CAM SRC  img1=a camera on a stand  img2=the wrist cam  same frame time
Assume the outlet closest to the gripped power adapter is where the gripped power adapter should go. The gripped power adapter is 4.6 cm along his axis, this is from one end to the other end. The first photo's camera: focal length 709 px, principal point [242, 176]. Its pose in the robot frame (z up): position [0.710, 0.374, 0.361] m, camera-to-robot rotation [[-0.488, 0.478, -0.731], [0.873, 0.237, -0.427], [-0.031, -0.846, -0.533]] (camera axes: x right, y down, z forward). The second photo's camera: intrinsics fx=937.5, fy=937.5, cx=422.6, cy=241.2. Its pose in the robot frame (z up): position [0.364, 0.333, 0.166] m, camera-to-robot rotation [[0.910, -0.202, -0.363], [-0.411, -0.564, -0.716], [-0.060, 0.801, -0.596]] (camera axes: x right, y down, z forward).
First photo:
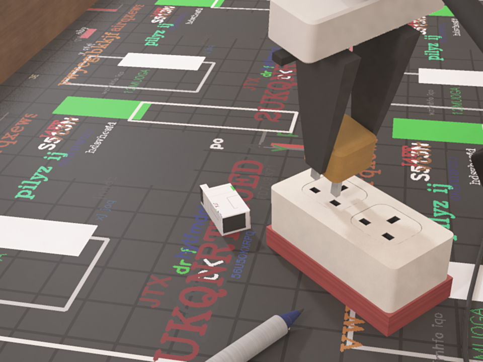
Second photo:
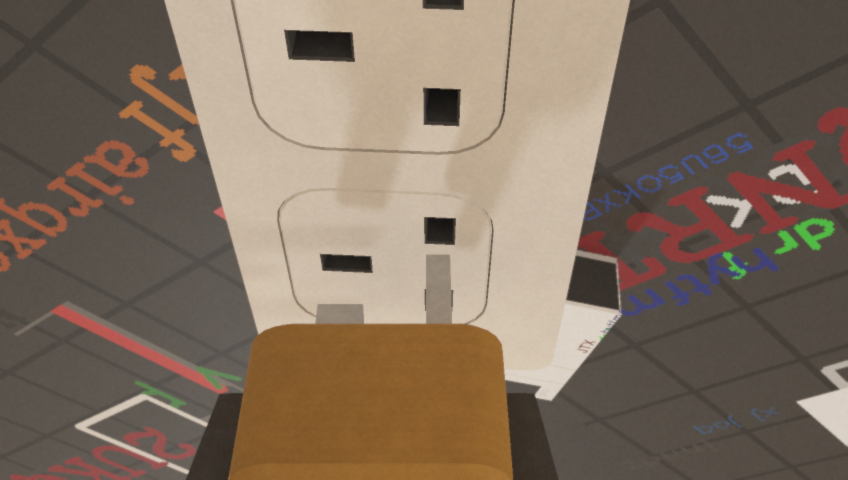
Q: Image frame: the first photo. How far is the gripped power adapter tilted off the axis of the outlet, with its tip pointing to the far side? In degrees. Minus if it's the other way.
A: +10
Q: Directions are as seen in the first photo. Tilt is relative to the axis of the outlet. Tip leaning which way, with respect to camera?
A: Away from the camera.
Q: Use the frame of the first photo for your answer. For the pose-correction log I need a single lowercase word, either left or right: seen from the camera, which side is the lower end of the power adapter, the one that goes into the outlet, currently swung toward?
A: left
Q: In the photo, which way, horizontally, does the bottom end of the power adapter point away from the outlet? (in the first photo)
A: Left
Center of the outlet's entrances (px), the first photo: [334, 191]
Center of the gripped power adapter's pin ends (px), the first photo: [334, 181]
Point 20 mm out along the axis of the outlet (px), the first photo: [335, 169]
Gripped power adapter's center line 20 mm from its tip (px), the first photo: [337, 160]
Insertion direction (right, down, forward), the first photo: [0.03, 0.85, 0.53]
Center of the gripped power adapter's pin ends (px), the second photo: [383, 309]
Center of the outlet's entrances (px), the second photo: [387, 265]
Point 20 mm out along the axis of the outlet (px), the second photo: [377, 361]
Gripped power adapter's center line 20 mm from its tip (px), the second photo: [379, 401]
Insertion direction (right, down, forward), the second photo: [0.06, -0.80, 0.60]
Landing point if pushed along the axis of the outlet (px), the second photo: [387, 266]
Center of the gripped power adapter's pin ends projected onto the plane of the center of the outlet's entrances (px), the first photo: [334, 191]
